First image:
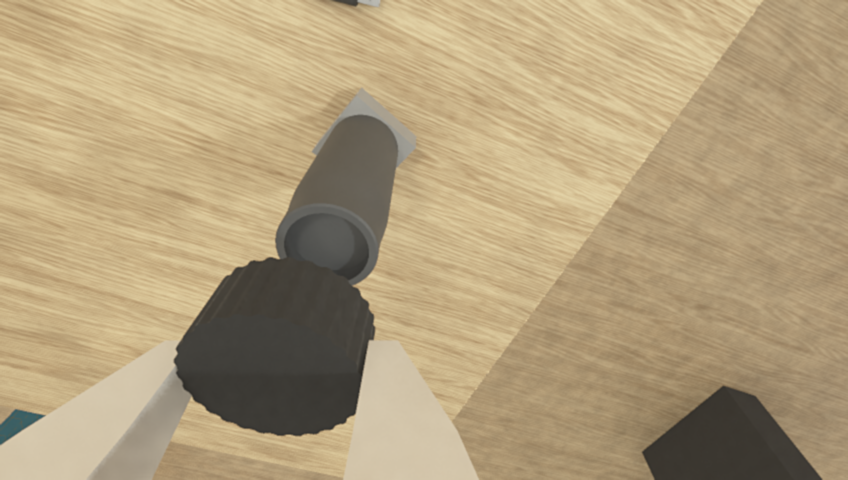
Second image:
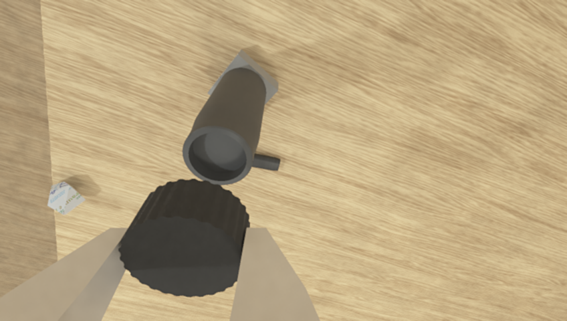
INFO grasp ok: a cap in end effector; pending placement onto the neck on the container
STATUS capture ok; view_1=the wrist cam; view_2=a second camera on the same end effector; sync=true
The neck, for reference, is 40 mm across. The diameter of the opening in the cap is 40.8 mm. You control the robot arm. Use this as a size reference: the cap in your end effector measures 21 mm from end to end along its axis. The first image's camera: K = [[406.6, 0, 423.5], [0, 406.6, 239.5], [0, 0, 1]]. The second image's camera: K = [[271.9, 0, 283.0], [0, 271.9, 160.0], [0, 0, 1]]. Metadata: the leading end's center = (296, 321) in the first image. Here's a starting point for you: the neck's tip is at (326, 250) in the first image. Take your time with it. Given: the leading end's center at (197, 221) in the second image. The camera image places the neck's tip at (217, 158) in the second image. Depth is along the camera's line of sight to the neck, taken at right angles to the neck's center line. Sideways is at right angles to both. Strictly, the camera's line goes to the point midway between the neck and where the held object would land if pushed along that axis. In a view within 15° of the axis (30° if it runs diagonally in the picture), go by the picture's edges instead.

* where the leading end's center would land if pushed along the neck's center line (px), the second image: (217, 165)
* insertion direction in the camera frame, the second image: [0.00, -0.55, 0.84]
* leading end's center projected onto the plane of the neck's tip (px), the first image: (326, 240)
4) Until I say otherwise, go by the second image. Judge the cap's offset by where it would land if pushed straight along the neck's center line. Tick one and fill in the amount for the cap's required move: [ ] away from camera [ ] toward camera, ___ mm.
Toward camera, 4 mm
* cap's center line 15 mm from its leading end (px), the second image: (188, 248)
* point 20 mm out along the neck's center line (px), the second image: (209, 179)
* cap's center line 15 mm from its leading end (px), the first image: (279, 362)
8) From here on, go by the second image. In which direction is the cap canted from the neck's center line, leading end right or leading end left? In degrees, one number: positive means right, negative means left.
-1
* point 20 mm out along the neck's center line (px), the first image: (315, 282)
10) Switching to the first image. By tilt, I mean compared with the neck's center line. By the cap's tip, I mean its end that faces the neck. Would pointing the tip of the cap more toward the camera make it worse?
Yes
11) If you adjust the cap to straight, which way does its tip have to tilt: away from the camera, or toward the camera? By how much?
Away from the camera, 2 degrees
